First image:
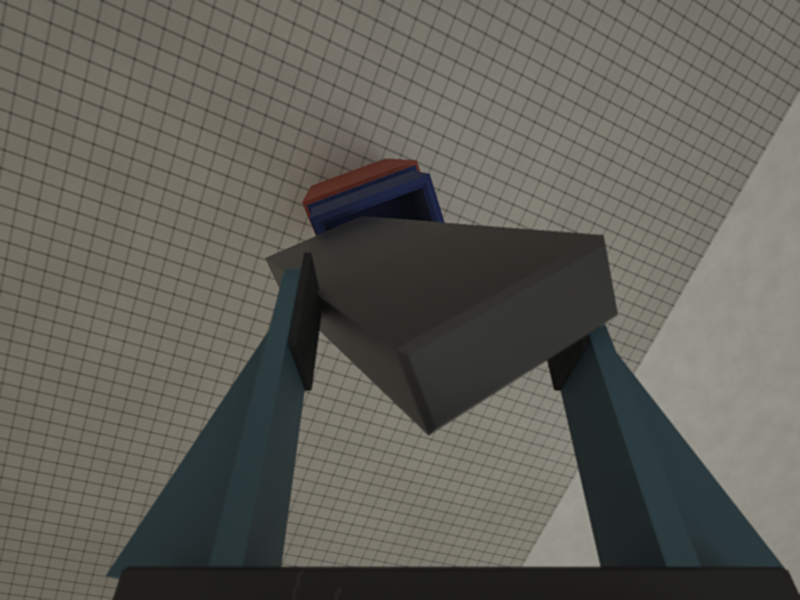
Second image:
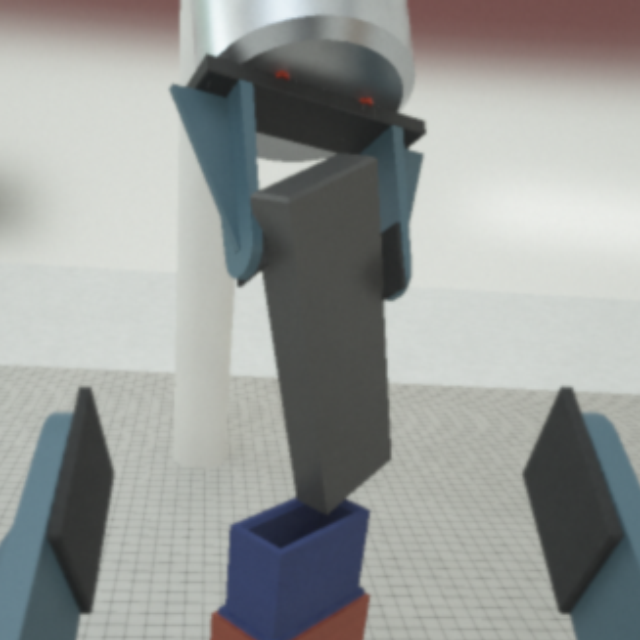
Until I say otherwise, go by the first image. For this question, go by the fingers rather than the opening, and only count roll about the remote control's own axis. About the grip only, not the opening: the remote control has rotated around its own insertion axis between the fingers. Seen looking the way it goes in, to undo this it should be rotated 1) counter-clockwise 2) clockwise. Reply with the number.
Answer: 2
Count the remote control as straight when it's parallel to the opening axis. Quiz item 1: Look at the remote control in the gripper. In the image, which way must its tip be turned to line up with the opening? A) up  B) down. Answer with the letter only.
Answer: A
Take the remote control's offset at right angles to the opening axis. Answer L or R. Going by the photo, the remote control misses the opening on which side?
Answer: L
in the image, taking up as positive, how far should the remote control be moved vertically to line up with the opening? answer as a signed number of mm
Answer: +10 mm
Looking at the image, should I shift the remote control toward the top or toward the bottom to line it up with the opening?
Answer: Shift it toward the top of the image.
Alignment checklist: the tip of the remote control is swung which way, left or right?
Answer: left
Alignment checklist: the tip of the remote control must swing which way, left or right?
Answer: right
